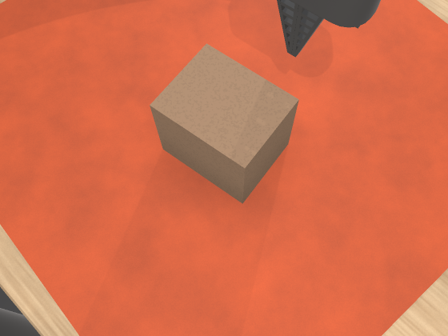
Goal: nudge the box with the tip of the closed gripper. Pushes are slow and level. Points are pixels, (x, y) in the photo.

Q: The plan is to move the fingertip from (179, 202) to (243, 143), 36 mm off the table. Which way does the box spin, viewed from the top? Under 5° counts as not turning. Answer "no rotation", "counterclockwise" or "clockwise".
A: counterclockwise
